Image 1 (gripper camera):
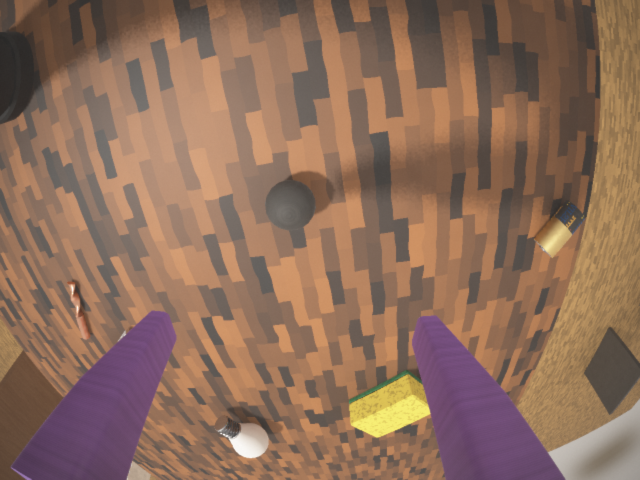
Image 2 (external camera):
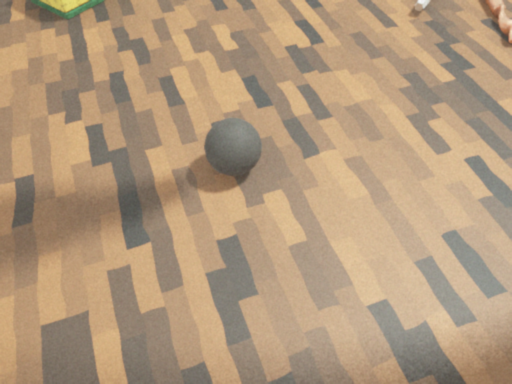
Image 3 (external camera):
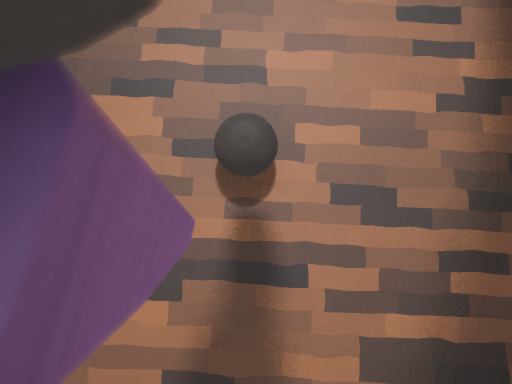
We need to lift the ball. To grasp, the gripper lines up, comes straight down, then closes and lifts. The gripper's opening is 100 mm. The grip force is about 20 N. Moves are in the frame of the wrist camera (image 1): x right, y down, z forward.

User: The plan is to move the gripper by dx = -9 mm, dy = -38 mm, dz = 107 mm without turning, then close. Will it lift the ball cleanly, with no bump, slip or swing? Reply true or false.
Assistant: false
